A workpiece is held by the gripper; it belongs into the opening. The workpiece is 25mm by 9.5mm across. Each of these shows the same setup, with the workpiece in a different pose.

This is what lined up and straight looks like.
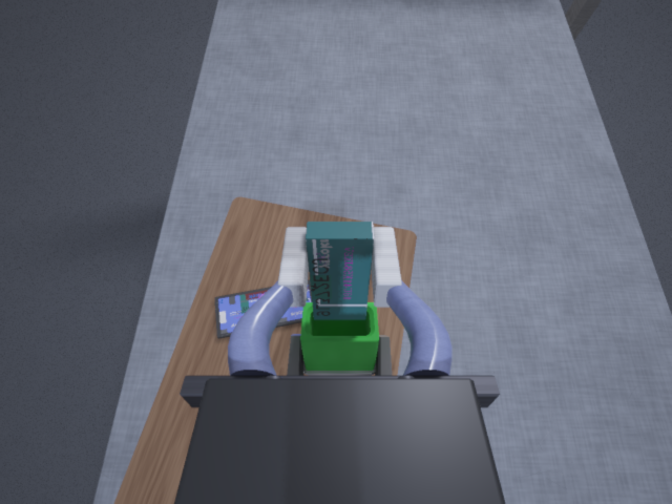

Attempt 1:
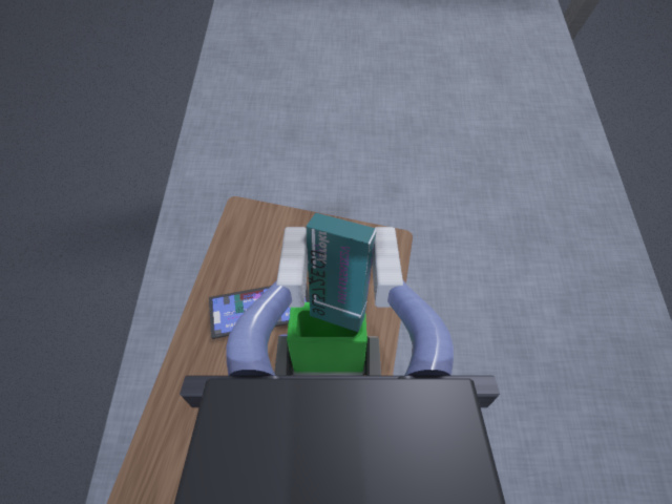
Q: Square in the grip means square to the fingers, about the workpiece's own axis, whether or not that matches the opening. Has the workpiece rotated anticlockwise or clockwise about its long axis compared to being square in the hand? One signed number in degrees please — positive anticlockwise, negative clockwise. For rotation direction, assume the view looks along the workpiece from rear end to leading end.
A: -21
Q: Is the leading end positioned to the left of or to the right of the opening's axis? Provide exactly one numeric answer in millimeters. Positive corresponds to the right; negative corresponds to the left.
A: 5
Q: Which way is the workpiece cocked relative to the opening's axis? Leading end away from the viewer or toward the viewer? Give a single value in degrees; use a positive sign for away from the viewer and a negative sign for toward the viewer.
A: -4
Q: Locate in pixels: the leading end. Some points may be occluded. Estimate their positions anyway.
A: (337, 316)
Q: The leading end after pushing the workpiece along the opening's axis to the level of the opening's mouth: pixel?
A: (337, 323)
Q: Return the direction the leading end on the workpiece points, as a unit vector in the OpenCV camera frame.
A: [-0.03, 0.72, 0.70]
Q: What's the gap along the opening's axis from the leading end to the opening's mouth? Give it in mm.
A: 6 mm

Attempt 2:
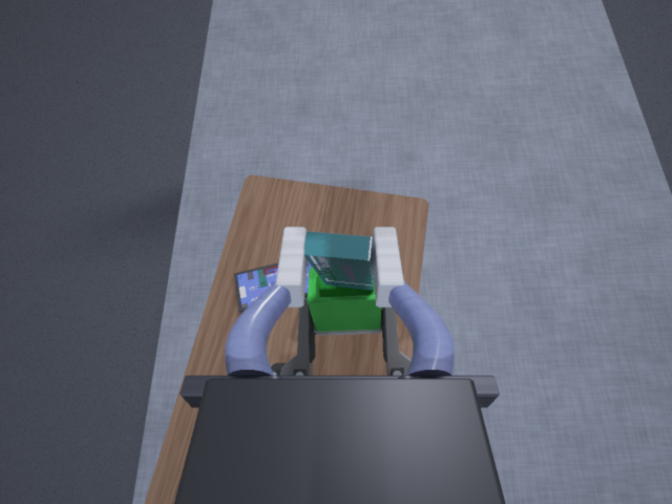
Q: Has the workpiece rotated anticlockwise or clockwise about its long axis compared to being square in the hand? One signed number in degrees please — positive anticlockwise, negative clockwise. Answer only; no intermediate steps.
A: -7
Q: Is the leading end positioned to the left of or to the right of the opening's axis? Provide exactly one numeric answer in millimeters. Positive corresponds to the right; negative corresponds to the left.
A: 3
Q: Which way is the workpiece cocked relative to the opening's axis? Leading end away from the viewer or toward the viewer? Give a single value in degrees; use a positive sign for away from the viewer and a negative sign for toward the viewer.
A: 21
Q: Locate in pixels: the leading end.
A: (349, 278)
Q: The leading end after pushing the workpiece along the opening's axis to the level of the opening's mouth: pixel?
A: (350, 282)
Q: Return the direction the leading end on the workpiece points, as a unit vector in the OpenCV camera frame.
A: [0.11, 0.28, 0.95]
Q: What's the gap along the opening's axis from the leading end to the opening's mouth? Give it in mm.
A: 4 mm

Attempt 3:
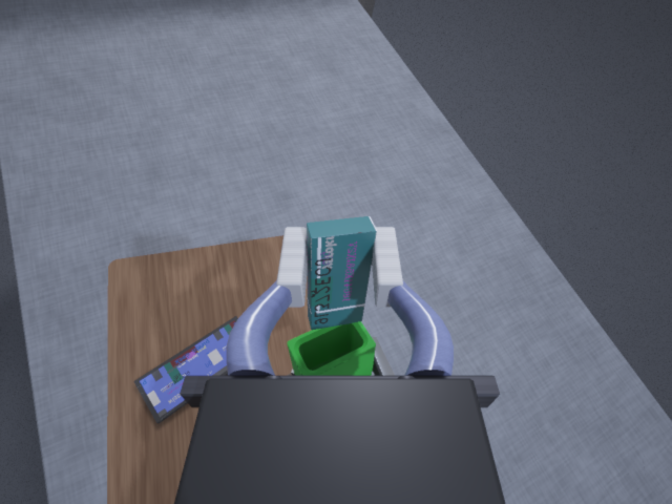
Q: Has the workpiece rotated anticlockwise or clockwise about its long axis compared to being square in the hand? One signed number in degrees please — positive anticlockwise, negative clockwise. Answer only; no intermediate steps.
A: 14
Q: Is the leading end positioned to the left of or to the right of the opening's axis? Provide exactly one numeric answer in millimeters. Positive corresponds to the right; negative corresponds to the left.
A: 2
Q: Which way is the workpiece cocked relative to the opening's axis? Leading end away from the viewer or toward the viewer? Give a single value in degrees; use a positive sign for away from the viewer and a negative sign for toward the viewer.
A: -5
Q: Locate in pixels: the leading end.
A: (334, 318)
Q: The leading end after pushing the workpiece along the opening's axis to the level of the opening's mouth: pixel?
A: (335, 330)
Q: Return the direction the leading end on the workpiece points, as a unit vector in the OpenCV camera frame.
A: [-0.06, 0.73, 0.68]
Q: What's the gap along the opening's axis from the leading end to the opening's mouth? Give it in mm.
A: 11 mm

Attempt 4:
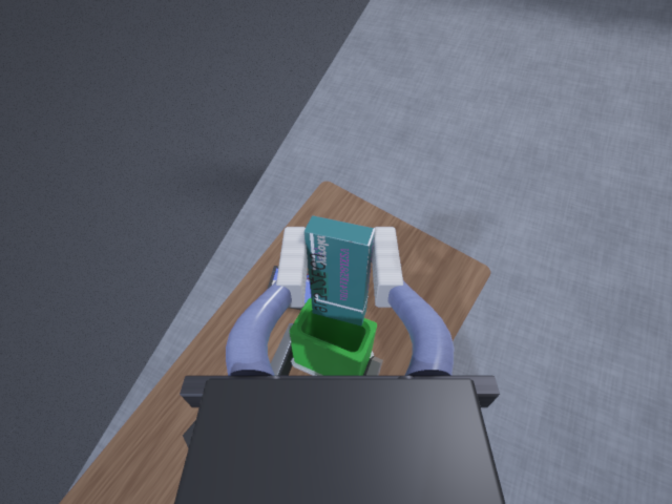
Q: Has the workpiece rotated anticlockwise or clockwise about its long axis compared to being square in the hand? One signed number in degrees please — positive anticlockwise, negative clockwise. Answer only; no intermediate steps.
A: -17
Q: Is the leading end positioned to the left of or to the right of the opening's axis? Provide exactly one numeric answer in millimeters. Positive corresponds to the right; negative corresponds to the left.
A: 3
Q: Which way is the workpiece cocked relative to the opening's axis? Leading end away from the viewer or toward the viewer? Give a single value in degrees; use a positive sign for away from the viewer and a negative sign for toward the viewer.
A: -1
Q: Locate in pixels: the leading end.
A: (339, 311)
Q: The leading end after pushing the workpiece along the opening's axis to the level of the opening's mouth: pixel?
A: (339, 318)
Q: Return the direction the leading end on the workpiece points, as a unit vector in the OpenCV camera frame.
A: [0.00, 0.67, 0.75]
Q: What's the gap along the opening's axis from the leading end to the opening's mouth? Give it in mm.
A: 7 mm

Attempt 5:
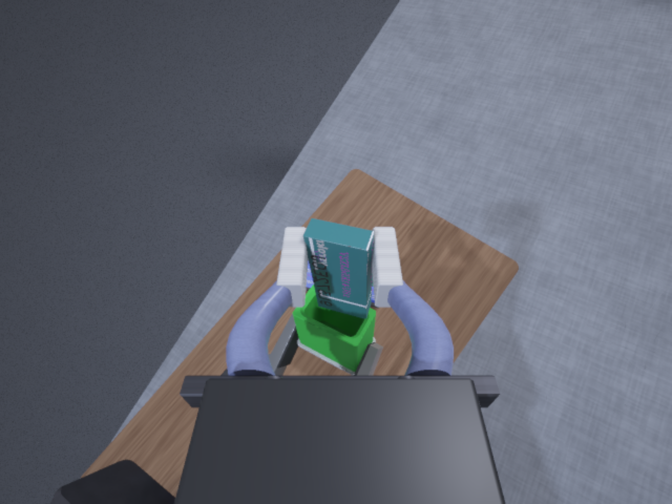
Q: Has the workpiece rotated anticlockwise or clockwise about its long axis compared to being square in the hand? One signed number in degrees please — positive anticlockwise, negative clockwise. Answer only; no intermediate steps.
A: -18
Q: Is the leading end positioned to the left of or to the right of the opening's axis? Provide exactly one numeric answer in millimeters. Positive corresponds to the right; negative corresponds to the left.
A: 6
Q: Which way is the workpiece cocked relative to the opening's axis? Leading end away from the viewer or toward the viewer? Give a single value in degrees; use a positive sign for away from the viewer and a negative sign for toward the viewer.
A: 3
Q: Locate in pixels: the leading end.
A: (344, 304)
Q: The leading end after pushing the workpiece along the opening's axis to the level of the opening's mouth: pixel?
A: (344, 313)
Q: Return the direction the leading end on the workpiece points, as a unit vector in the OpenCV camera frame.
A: [0.05, 0.59, 0.81]
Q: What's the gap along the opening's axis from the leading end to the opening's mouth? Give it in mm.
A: 9 mm

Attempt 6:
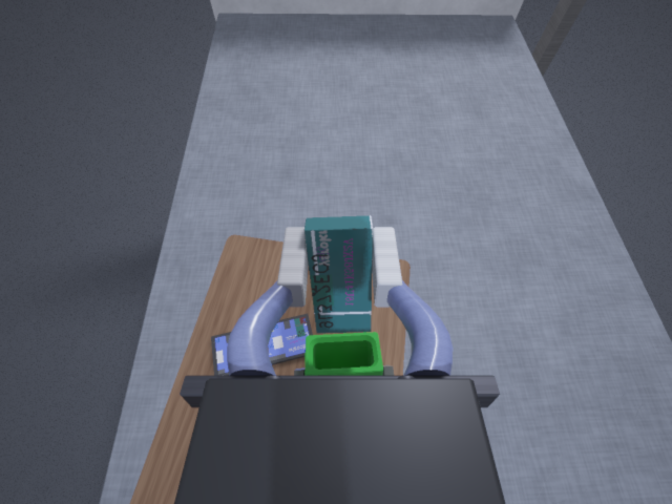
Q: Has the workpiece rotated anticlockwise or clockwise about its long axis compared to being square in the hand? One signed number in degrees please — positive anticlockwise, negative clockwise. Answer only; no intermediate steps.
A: 0
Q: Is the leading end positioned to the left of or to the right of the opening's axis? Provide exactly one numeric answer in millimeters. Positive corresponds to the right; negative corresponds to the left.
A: 1
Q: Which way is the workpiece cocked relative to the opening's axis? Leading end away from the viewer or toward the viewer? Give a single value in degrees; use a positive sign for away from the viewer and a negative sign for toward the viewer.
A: -7
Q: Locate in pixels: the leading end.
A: (343, 325)
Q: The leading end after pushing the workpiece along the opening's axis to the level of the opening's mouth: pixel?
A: (344, 351)
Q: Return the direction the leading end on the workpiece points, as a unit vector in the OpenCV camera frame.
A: [0.04, 0.81, 0.59]
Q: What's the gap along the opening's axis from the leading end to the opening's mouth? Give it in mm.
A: 22 mm

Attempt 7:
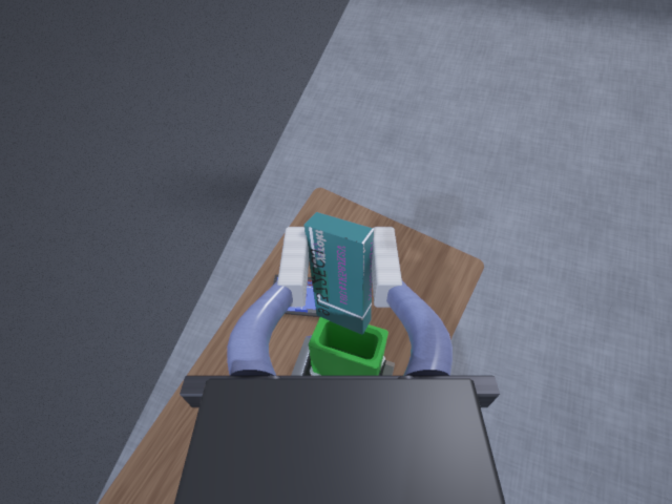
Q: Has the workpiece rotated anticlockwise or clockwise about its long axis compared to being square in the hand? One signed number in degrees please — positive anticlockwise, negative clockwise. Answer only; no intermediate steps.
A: -28
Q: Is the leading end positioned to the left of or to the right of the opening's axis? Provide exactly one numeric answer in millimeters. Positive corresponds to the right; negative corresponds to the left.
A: -3
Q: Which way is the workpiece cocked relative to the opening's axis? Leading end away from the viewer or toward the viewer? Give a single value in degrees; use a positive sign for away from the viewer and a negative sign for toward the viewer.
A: -6
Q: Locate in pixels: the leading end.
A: (343, 317)
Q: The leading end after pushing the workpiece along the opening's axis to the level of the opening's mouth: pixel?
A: (343, 341)
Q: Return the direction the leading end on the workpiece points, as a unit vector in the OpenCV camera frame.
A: [0.04, 0.73, 0.68]
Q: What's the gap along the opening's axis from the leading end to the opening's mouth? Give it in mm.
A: 24 mm
